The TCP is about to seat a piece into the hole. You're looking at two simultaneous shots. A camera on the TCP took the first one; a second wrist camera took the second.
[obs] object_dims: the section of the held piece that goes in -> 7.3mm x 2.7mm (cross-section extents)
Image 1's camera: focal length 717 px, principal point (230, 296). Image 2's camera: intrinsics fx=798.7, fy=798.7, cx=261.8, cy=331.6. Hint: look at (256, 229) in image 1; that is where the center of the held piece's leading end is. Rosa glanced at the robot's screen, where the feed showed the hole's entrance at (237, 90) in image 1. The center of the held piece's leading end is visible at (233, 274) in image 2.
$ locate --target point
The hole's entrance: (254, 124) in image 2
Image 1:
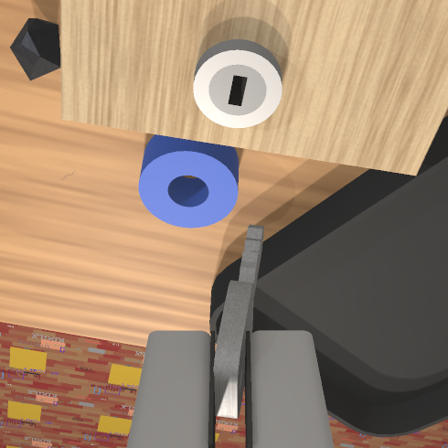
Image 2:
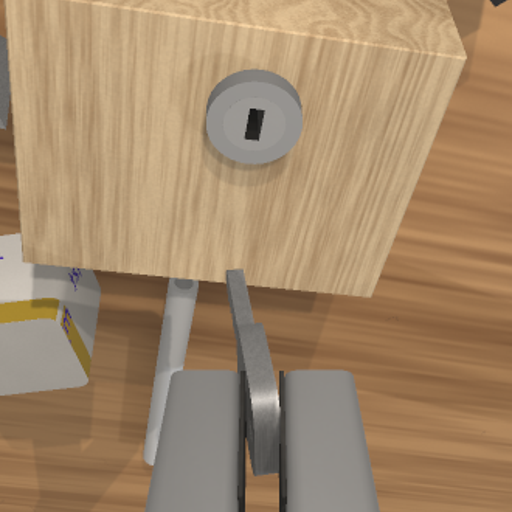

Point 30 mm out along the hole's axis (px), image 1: (234, 174)
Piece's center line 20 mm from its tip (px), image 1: (241, 312)
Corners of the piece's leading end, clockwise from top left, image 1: (249, 224), (264, 225), (263, 234), (249, 232)
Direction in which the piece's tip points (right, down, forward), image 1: [0.15, -0.77, 0.62]
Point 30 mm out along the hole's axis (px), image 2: (257, 219)
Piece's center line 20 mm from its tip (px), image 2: (250, 360)
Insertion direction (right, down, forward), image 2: [-0.03, -0.76, 0.65]
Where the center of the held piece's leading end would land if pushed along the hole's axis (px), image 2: (232, 121)
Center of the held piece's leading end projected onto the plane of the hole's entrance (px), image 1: (257, 94)
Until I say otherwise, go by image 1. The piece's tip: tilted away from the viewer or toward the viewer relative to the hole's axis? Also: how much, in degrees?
3 degrees toward
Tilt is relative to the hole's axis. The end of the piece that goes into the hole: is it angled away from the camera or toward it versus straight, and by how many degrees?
Toward the camera, 3°
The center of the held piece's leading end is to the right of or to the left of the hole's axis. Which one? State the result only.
Right
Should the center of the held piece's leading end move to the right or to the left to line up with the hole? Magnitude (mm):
4.6 mm left
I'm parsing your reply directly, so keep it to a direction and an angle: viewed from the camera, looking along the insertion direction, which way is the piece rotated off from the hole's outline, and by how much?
counterclockwise 10°
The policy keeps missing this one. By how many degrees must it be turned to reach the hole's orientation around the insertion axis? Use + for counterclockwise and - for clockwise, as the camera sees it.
-10°
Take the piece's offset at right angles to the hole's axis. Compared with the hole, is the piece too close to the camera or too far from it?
Too far
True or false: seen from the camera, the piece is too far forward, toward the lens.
False
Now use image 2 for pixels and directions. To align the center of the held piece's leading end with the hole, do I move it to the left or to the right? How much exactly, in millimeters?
4.6 mm right
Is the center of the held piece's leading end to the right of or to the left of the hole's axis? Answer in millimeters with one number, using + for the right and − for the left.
-4.6
